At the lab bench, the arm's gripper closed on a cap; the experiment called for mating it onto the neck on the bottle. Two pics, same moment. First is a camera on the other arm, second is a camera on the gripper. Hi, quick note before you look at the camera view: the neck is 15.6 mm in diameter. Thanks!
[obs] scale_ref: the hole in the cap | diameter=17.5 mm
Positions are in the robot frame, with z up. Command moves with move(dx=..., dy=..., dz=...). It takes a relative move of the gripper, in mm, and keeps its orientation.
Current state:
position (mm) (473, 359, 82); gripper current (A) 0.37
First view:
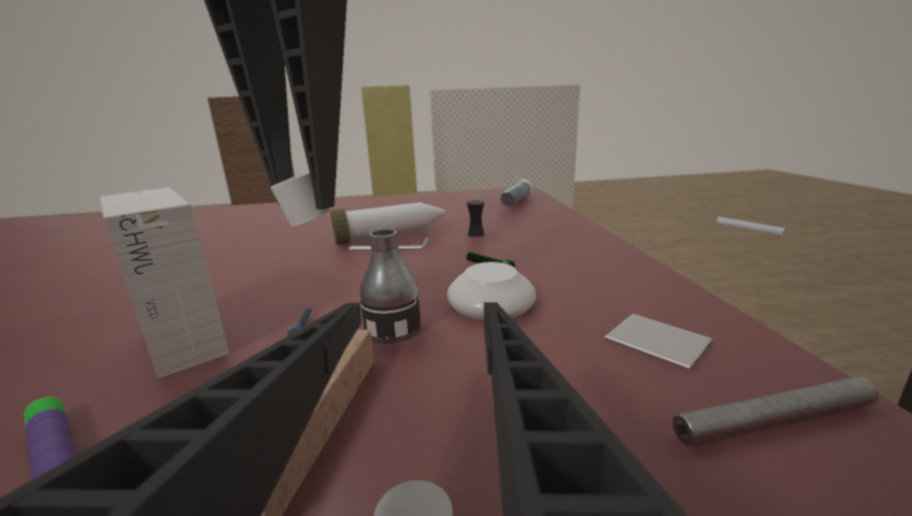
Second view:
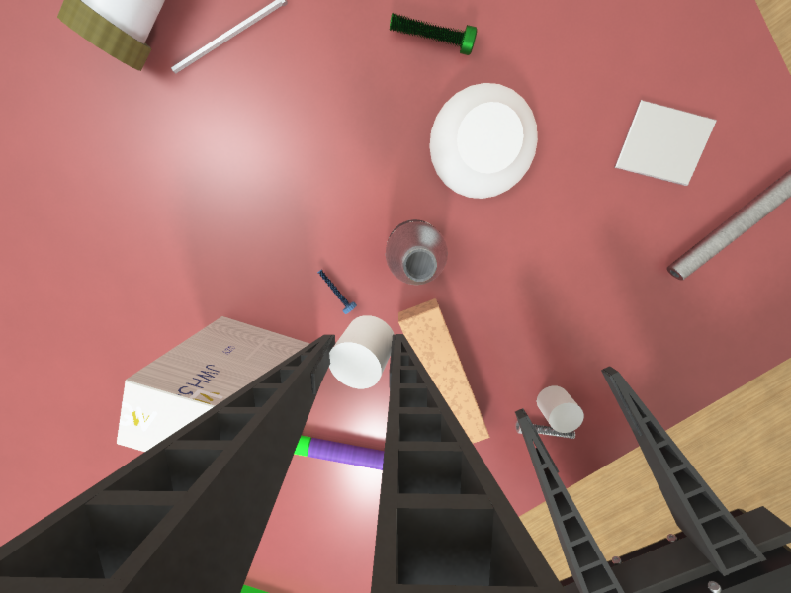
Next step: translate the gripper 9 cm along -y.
move(dx=0, dy=-90, dz=0)
